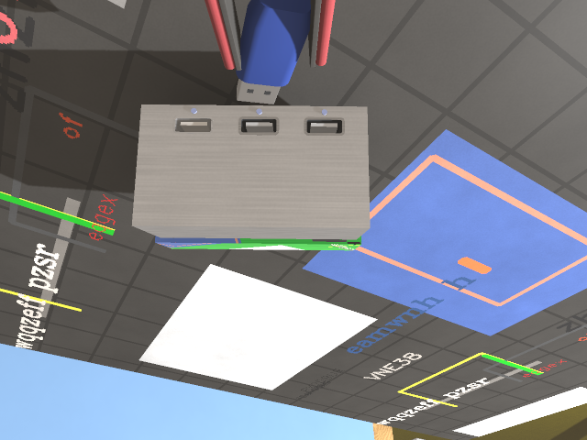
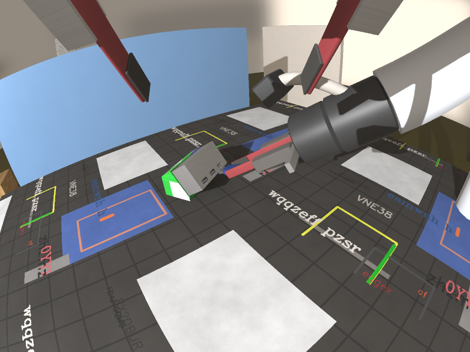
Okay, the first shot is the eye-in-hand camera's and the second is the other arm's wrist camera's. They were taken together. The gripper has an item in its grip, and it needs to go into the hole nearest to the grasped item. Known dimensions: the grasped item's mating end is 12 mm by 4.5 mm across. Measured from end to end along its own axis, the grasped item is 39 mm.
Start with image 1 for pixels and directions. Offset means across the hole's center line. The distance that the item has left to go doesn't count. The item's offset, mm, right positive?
0.7 mm
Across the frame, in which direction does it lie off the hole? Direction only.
right
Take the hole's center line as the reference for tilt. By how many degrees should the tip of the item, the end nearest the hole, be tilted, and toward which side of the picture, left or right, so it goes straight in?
17° to the right
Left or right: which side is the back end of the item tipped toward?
Right
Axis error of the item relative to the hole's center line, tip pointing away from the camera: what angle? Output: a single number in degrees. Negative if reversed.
-7
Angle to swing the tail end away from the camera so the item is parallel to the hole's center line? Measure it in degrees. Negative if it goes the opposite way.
-7
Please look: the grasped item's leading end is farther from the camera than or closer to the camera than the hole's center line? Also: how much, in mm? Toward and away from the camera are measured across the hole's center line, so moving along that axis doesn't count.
farther, 3.0 mm
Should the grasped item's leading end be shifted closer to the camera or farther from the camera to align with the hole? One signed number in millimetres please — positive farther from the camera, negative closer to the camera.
-3.0
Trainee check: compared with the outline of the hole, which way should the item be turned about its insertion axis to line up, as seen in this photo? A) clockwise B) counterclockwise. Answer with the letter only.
A
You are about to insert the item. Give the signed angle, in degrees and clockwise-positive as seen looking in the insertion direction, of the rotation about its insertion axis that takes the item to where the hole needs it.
+3°
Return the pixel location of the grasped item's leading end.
[255, 96]
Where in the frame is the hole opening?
[258, 125]
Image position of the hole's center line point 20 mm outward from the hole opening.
[253, 100]
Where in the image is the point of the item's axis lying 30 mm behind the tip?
[276, 26]
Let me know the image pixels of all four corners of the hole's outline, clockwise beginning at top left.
[241, 118], [276, 119], [276, 132], [241, 132]
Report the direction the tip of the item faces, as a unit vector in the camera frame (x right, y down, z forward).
[-0.26, 0.33, 0.91]
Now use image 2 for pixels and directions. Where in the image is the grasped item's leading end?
[221, 170]
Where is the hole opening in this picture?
[212, 171]
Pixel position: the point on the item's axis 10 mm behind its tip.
[225, 170]
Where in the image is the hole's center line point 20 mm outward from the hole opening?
[221, 167]
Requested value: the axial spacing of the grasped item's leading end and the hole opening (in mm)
15.9 mm
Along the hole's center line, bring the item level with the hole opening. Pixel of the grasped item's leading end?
[213, 173]
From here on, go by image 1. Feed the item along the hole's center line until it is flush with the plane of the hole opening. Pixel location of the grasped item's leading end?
[259, 117]
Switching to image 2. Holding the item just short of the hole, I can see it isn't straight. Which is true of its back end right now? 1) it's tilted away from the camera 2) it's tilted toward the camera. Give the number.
2
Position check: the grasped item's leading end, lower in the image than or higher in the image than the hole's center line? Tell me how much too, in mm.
lower, 3.0 mm
